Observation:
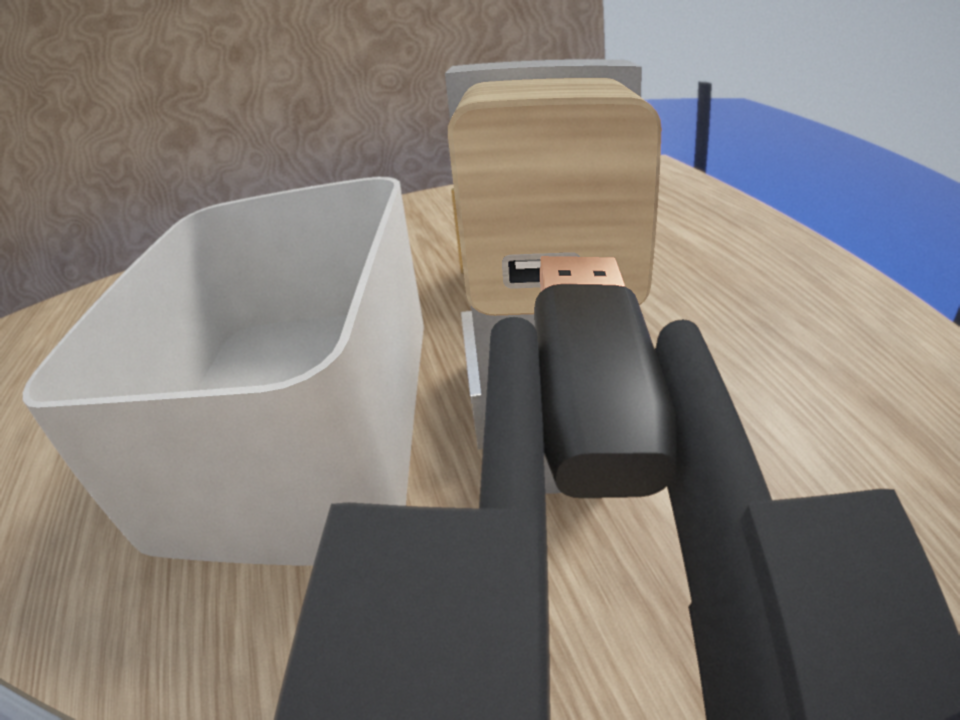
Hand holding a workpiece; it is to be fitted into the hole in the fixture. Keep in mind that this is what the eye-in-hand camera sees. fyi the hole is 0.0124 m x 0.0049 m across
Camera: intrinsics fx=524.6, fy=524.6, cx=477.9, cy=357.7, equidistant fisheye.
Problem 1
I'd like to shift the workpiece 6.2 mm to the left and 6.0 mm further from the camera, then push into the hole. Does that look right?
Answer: Not yet. Turn the workpiece 3° anticlockwise, as seen from its tail end. Then make that move, and guide it straight in.
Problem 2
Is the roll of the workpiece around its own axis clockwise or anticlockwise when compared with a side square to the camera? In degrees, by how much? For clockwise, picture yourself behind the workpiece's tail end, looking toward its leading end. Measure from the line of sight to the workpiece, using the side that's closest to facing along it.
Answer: 15° clockwise
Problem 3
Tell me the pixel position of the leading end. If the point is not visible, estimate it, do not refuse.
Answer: (577, 268)
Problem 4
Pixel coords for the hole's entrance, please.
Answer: (541, 270)
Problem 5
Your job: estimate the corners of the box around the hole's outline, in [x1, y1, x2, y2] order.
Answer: [507, 257, 574, 283]
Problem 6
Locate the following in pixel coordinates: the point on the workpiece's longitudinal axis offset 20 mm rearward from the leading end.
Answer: (592, 342)
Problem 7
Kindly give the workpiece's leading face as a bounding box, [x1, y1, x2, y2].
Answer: [539, 255, 615, 281]
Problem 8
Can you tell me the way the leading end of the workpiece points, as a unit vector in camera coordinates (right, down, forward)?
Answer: [0.06, -0.61, 0.79]
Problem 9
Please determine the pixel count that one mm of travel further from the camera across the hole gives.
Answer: 4.7
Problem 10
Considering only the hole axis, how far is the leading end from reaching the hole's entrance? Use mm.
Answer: 12.4 mm
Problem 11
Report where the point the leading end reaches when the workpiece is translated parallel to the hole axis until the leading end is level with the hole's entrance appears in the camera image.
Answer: (570, 236)
